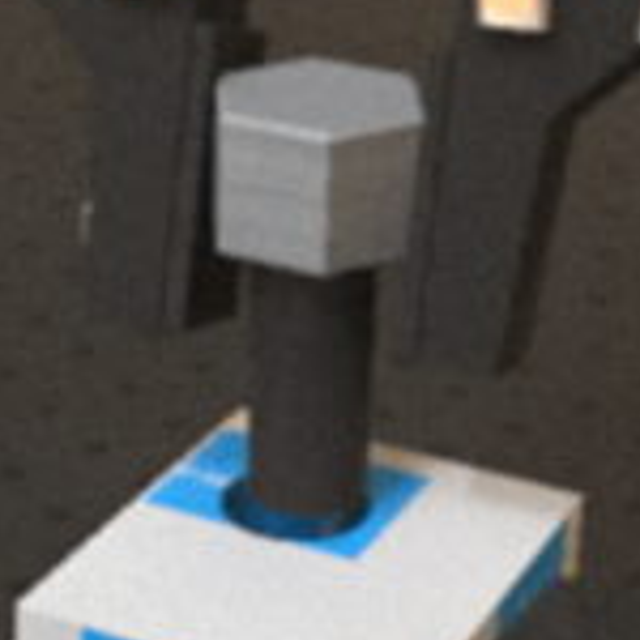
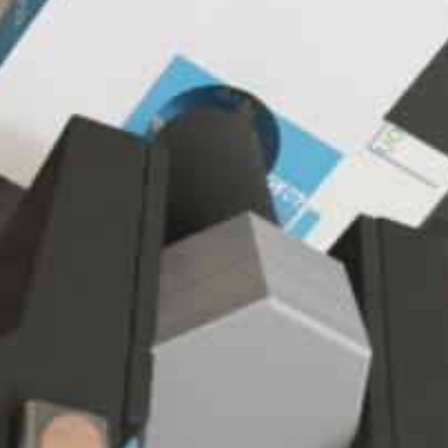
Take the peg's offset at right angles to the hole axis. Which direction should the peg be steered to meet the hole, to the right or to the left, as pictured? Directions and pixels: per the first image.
It should be steered to the left.
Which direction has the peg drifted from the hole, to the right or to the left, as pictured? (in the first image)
It has drifted to the right.
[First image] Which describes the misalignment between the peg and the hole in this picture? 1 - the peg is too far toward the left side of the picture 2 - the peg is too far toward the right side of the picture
2
